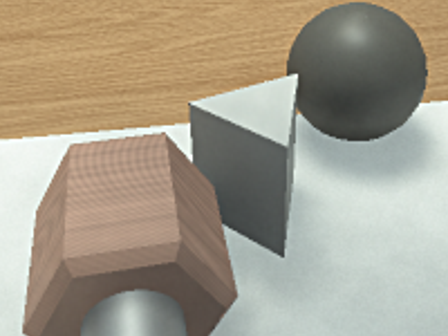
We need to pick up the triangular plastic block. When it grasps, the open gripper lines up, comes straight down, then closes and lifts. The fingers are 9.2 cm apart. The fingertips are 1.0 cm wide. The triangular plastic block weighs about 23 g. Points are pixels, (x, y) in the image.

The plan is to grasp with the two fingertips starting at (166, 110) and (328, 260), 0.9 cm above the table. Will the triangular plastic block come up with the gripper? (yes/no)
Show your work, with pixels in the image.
Way in: clear.
The fingers overlap it by 3.4 cm from their tips.
Width at the pads: 3.3 cm
Once gripped, the pads press on it about 10° from head-on.
Weight: about 23 g
Center of mass: (257, 162), 0.5 cm horizontally from the middle of where it's gripped
The pads can hold that.
Answer: yes
